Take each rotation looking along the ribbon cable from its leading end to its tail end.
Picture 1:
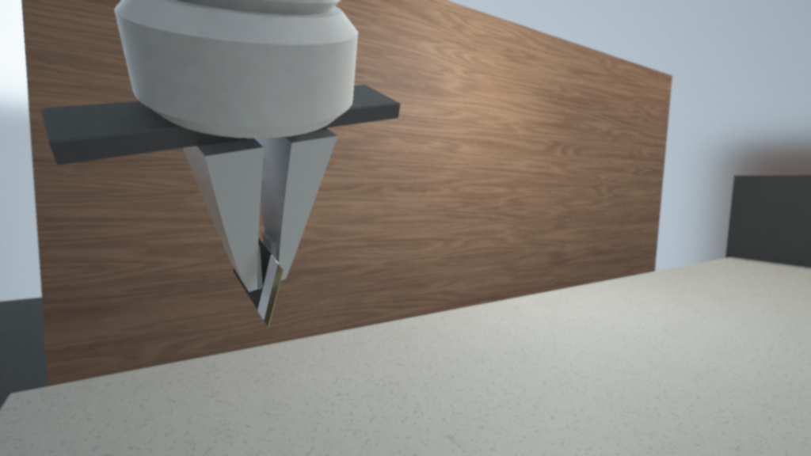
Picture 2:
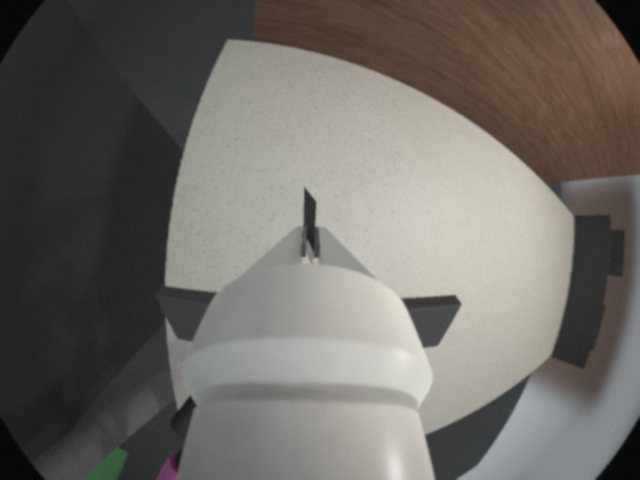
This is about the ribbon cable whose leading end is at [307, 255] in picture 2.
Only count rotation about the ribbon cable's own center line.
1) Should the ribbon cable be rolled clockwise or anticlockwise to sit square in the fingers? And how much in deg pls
14 degrees anticlockwise
